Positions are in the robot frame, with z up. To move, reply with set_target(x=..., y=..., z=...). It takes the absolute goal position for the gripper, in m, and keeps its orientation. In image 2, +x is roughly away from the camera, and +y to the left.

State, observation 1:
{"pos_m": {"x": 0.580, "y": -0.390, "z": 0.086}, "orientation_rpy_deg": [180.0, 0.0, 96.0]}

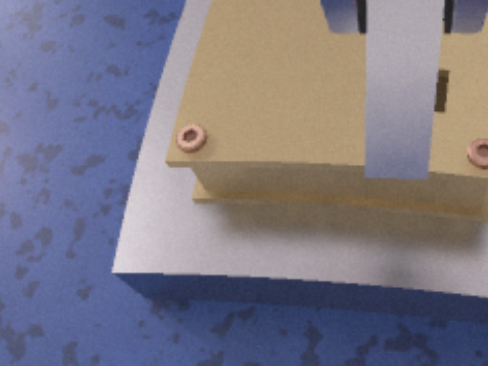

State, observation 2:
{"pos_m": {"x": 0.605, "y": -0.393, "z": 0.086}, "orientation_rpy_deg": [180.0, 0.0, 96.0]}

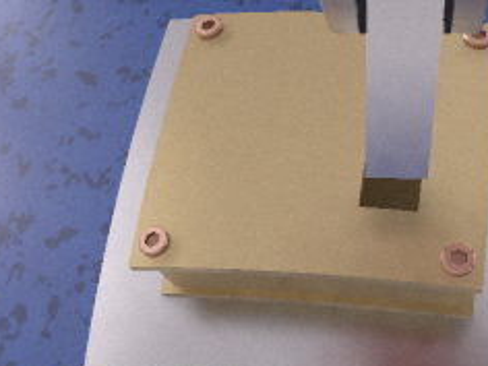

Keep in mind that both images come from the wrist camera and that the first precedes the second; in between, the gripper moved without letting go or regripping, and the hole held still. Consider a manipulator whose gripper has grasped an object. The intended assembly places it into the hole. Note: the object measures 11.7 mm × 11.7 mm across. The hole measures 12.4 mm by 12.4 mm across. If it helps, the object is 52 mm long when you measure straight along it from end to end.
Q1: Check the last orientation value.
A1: [180.0, 0.0, 96.0]
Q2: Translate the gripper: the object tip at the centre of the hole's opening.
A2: set_target(x=0.606, y=-0.392, z=0.075)
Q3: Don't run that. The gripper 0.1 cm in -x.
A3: set_target(x=0.604, y=-0.393, z=0.086)
